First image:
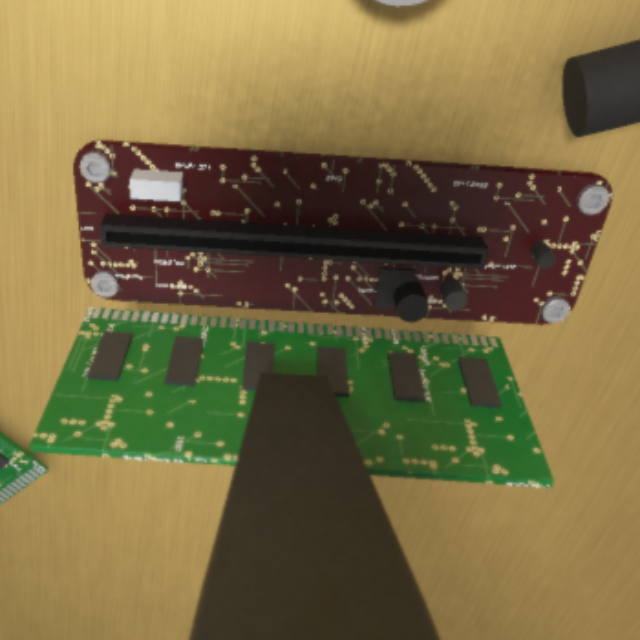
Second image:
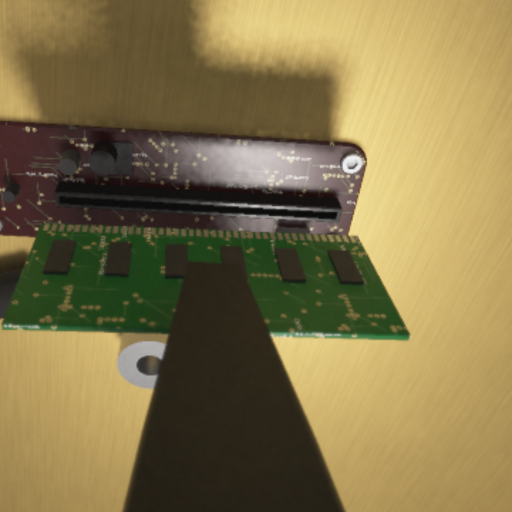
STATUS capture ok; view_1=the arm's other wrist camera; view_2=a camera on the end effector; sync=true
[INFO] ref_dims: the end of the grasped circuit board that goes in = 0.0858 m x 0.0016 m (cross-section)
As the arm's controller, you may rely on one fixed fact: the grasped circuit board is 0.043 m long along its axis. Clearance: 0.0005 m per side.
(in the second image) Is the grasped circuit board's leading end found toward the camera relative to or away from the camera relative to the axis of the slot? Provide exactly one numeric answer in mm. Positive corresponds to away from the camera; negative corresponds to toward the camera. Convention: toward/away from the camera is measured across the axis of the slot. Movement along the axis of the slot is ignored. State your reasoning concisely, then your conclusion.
The second image: leading end at (202, 231), slot at (199, 208)
The first image: leading end at (295, 325), slot at (295, 248)
Let g be the gap along the axis, d the offset away from the second image's camera, and s the offset to the right in the second image
s ≈ 0.7 mm
In the second image it looks 6.4 mm out along the axis: 0.49 g + 0.87 d = 6.4
In the first image it looks 15.7 mm out along the axis: 0.42 g - 0.9 d - 0.06 s = 15.7
Solving: g = 24.1 mm, d = -6.2 mm
Answer: -6.2
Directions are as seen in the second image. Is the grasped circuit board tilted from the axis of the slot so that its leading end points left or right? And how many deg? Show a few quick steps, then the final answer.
Leading end at (202, 231)
10 mm back along its center line: (203, 251)
If it were straight, that would be at (202, 252)
The difference has a component of 1.3 px right
At about 3.89 px/mm, that's 1.3 / 3.89 = 0.3 mm
Its rear end leans asin(0.3 / 10) = 2° that way, so its leading end points left
Answer: Left, 2°
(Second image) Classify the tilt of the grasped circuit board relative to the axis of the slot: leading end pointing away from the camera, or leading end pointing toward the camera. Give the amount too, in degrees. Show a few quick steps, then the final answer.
Leading end at (202, 231)
10 mm back along its center line: (203, 251)
If it were straight, that would be at (202, 252)
The difference has a component of 1.1 px toward the camera
At about 3.25 px/mm, that's 1.1 / 3.25 = 0.3 mm
Its rear end leans asin(0.3 / 10) = 2° that way, so its leading end points away from the camera
Answer: Away, 2°
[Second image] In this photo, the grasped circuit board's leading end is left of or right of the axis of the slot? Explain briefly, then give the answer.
Leading end at (202, 231), slot at (199, 208)
Gap along the axis ≈ 24.1 mm
Pushed straight in, it lands at (201, 190)
Its miss has a component of 2.4 px right
Scale that way ≈ 3.24 px/mm
Offset = 2.4 / 3.24 = 0.7 mm
Answer: Right
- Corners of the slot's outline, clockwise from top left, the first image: (110, 231), (478, 253), (475, 264), (111, 242)
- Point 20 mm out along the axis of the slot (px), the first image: (298, 289)
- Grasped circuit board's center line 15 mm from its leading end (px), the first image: (294, 367)
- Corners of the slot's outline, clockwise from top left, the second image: (62, 196), (334, 212), (332, 219), (62, 204)
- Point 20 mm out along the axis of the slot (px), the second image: (199, 242)
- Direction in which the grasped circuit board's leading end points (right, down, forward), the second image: [-0.04, -0.57, 0.82]
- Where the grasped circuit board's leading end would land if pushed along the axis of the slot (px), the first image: (292, 272)
